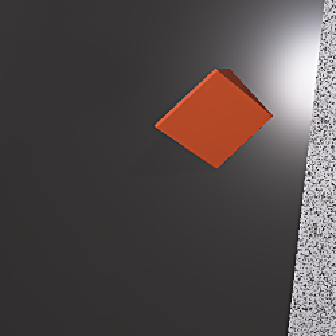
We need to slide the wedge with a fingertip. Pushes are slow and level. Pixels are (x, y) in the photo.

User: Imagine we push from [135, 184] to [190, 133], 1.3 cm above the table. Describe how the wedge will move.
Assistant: It slides along with almost no turn.
